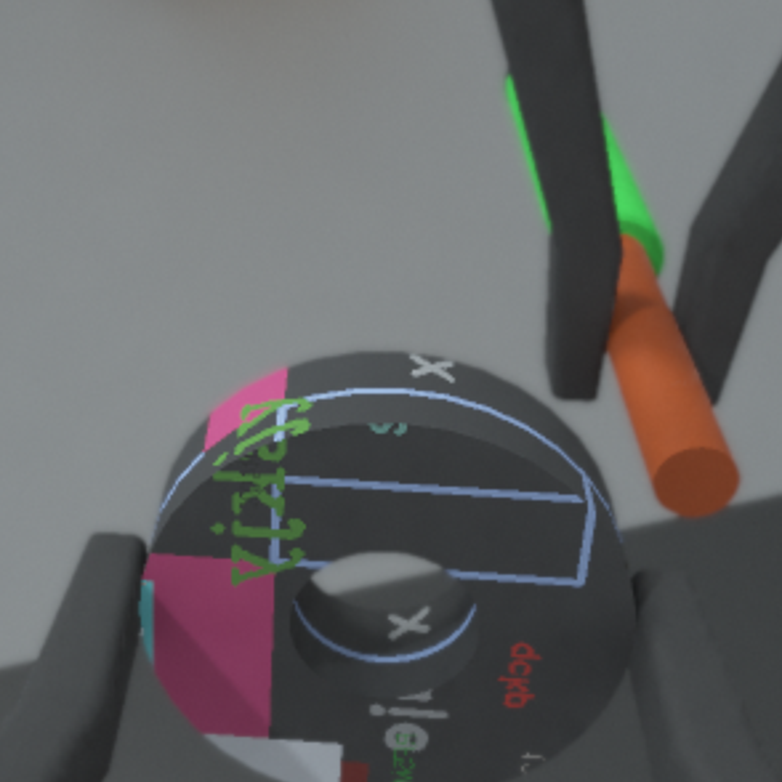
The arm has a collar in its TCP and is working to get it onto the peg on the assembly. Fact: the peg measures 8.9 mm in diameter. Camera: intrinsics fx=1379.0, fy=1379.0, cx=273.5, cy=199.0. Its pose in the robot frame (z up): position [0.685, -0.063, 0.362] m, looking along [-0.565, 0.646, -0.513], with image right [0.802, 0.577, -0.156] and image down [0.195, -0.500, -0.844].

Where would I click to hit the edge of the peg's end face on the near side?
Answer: x=691, y=448
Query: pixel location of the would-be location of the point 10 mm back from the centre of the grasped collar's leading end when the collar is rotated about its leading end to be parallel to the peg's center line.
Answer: x=387, y=612
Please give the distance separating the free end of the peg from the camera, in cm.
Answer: 15.2 cm
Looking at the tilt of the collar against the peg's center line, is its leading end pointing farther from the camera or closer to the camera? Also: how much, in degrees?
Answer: Farther, 0.6 degrees
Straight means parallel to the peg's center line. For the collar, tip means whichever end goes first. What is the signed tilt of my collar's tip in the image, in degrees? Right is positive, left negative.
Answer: 1.8°
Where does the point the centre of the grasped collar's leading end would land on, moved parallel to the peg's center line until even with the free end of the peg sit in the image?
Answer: x=382, y=512
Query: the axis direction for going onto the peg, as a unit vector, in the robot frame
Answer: [-0.56, 0.82, -0.10]
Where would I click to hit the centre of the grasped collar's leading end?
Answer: x=384, y=542
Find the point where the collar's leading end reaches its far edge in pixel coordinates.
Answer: x=429, y=708
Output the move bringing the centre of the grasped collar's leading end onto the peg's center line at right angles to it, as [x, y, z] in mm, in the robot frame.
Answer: [26.8, 18.3, -0.2]
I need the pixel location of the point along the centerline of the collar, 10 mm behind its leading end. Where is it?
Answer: x=384, y=611
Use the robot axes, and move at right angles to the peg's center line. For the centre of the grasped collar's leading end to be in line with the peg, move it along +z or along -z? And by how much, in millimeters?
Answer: -z, 0.2 mm
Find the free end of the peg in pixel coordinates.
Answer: x=696, y=482
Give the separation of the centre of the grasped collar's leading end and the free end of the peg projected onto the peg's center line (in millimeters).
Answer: 4.9 mm
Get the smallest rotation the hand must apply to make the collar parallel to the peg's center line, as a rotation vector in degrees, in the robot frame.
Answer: [0, 0, 2]
